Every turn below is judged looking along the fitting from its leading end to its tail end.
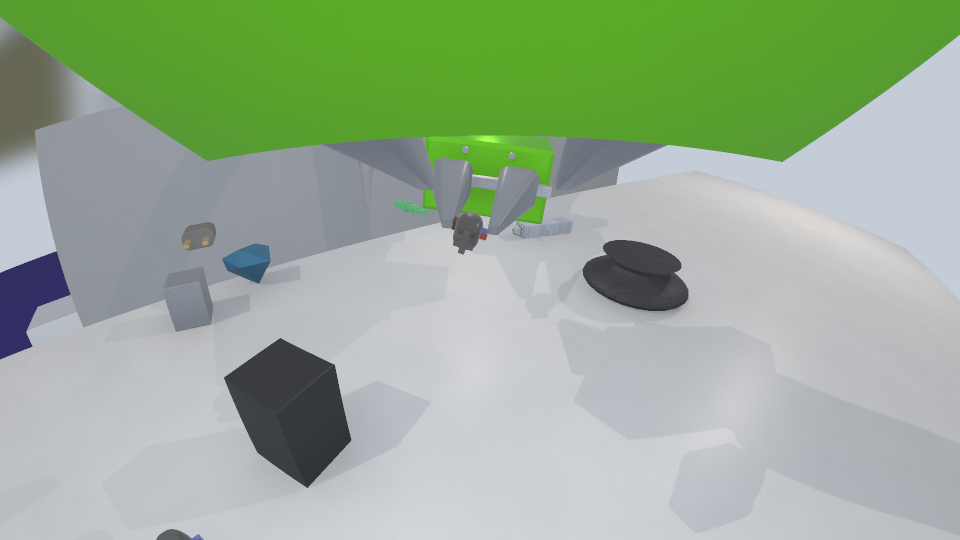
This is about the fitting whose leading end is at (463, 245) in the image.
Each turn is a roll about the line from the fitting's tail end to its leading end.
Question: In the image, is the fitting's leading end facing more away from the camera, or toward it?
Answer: toward
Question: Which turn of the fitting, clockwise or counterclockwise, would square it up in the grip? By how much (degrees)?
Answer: 10° counterclockwise
